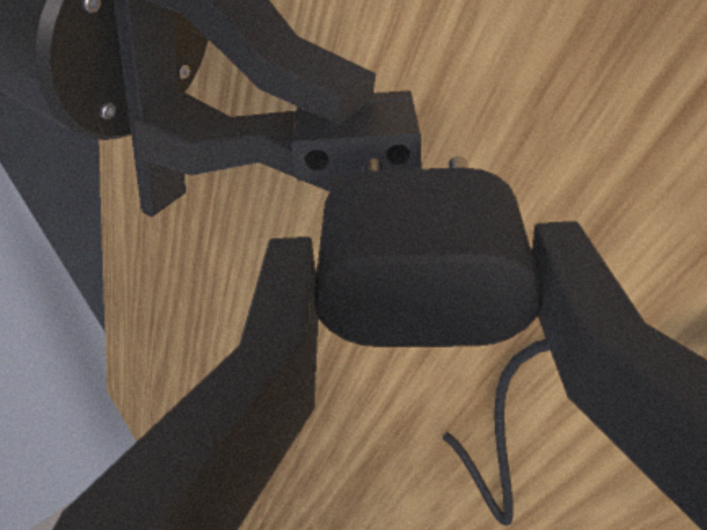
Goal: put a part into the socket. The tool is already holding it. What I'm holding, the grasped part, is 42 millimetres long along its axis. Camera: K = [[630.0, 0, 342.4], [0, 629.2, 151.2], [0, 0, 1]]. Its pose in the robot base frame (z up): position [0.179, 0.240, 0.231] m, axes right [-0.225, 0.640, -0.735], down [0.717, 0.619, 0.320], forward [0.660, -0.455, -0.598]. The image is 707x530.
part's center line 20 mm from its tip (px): [419, 221]
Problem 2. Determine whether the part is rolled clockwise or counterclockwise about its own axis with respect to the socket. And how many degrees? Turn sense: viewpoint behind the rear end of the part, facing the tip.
0.0 degrees
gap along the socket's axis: 4.4 mm
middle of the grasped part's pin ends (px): [415, 164]
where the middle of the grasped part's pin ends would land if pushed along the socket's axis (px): [413, 154]
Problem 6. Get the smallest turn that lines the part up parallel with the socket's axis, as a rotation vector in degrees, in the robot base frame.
[-2, -3, 3]
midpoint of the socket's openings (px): [357, 157]
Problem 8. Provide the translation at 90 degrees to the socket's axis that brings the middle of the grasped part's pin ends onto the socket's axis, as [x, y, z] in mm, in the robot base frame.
[3.8, -8.0, 9.6]
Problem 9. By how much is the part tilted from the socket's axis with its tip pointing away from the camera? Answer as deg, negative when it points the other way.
-3.1
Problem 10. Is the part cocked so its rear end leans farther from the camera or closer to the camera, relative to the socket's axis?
farther
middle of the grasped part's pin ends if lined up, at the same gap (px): [357, 167]
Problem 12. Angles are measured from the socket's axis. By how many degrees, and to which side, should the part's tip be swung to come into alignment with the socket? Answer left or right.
3.3 degrees, left
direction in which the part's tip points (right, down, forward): [0.05, -0.56, 0.83]
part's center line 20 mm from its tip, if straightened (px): [425, 216]
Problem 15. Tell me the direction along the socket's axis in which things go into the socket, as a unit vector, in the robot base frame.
[0.20, -0.71, -0.68]
